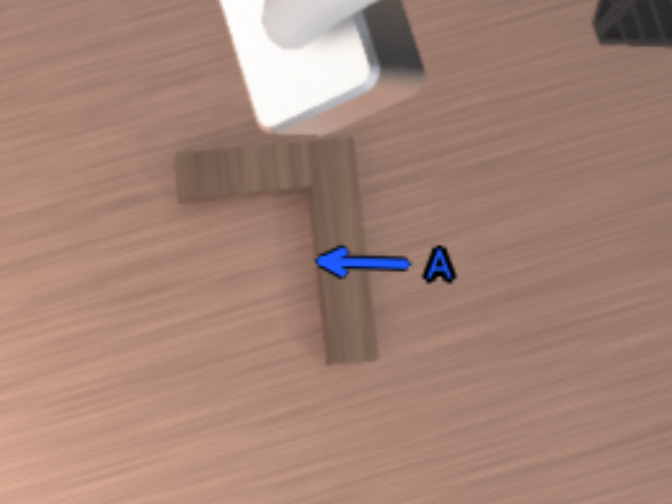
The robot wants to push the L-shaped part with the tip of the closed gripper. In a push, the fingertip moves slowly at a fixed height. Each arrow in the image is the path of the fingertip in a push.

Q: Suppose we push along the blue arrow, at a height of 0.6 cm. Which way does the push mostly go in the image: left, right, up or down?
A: left

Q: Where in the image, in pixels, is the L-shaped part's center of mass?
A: [303, 222]

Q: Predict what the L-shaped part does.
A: It slides, and turns clockwise by about 15° (seen from above).
